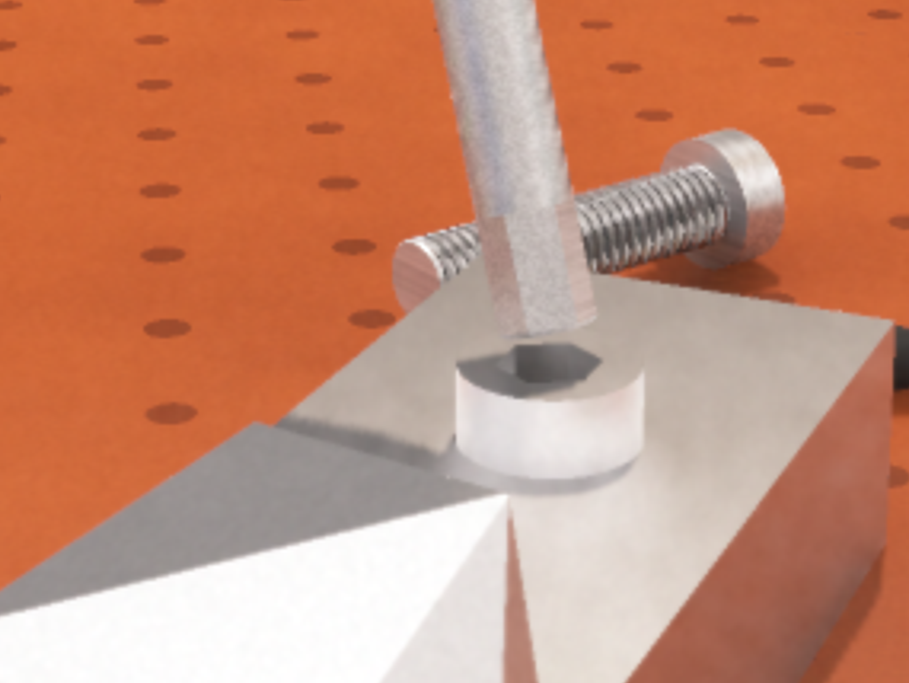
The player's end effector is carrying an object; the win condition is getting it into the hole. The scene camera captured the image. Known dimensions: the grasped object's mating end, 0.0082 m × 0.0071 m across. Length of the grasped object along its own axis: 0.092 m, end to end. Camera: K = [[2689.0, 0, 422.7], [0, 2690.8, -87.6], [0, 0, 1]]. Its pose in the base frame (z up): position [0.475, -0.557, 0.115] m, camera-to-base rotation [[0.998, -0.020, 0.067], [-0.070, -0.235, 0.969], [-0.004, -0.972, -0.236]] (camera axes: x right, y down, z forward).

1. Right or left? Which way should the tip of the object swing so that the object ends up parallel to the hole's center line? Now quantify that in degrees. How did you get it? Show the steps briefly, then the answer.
Tip at (549, 331)
20 mm back along its center line: (500, 87)
If it were straight, that would be at (551, 94)
The difference has a component of 51.4 px left
At about 12.48 px/mm, that's 51.4 / 12.48 = 4.1 mm
Its upper end leans asin(4.1 / 20) = 12° that way, so its tip points right
=> left, 12 deg
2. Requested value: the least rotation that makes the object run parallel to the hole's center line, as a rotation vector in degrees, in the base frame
[19, 10, 0]
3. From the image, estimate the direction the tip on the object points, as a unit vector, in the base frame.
[0.17, -0.32, -0.93]
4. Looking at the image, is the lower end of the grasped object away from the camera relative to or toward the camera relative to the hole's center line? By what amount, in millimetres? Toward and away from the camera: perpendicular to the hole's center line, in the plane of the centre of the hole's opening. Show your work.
Tip at (549, 331), hole at (549, 362)
Gap along the axis ≈ 2.7 mm
Pushed straight in, it lands at (549, 362)
Its miss has a component of 0.1 px away from the camera
Scale that way ≈ 4.92 px/mm
Offset = 0.1 / 4.92 = 0.0 mm
=> 0.0 mm
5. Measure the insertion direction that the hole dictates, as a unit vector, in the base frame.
[0.00, 0.00, -1.00]
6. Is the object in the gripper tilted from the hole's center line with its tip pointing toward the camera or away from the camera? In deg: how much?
toward, 18 deg
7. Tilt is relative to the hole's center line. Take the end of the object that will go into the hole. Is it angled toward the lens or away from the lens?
Toward the lens
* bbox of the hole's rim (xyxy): [497, 343, 601, 382]
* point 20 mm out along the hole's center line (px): (551, 127)
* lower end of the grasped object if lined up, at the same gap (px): (549, 331)
